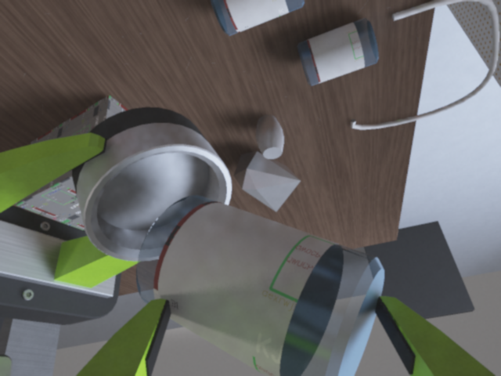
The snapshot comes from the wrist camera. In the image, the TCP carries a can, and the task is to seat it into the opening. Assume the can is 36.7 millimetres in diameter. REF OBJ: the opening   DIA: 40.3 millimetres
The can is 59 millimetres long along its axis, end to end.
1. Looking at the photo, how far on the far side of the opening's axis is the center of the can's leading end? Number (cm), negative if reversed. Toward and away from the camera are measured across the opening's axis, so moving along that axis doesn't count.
0.71
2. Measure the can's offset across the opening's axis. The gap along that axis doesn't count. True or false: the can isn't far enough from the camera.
False
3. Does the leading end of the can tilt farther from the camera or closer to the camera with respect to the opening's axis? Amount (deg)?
farther, 4.7°
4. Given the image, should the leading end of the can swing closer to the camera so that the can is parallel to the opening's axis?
yes
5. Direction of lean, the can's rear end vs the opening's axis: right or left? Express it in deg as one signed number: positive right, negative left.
30.5
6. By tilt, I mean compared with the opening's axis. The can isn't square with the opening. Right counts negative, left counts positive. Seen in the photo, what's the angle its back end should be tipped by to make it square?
30.5°
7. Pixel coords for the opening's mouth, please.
[164, 209]
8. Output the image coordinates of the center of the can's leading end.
[178, 249]
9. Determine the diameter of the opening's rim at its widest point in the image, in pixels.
129 px
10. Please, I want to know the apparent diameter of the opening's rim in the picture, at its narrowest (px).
89 px
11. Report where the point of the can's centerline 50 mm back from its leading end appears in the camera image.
[326, 318]
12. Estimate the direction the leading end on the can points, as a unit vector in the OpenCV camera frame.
[-0.83, -0.26, 0.49]
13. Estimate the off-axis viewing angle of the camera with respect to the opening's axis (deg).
45.2°
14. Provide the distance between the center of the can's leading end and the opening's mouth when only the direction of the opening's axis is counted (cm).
1.18 cm
